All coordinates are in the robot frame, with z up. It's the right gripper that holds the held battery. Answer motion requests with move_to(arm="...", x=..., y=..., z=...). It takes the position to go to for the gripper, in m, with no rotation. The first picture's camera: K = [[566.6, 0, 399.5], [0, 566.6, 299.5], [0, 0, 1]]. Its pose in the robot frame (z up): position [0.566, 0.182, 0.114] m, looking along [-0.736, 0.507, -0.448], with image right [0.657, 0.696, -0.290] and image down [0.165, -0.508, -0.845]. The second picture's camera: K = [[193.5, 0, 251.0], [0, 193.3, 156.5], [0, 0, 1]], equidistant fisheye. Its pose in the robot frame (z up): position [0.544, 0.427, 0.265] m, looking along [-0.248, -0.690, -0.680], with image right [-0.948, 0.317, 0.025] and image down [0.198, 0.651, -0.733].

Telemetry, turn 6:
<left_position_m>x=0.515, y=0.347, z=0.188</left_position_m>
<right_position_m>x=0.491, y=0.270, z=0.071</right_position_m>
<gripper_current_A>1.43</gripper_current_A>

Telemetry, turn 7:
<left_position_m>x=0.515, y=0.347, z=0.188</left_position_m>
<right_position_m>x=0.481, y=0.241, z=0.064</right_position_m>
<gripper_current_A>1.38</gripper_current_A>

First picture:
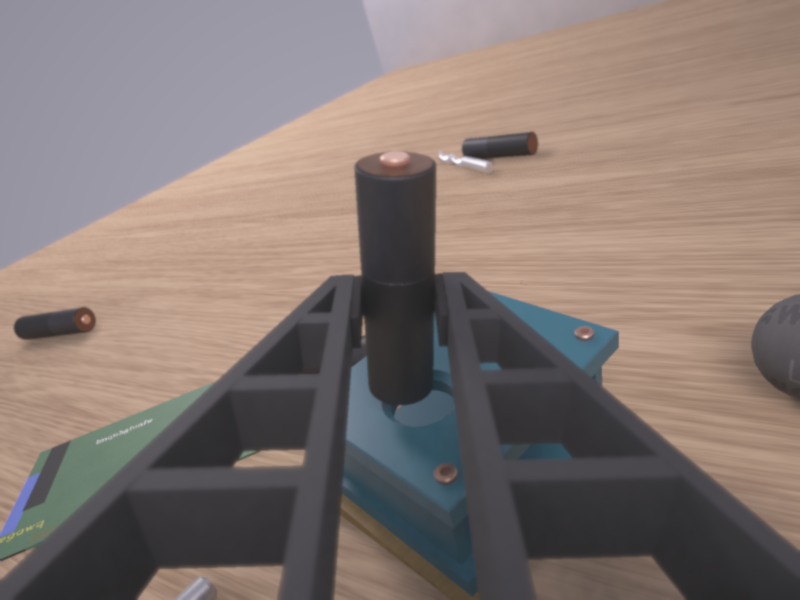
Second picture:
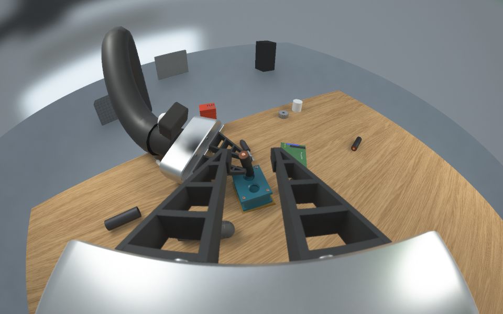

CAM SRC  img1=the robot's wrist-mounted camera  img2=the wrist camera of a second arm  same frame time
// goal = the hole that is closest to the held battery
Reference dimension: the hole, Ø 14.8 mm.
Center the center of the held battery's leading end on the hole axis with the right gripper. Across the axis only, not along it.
move_to(arm="right", x=0.484, y=0.244, z=0.064)

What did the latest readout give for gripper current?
1.38 A

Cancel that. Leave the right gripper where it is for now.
move_to(arm="right", x=0.481, y=0.241, z=0.064)
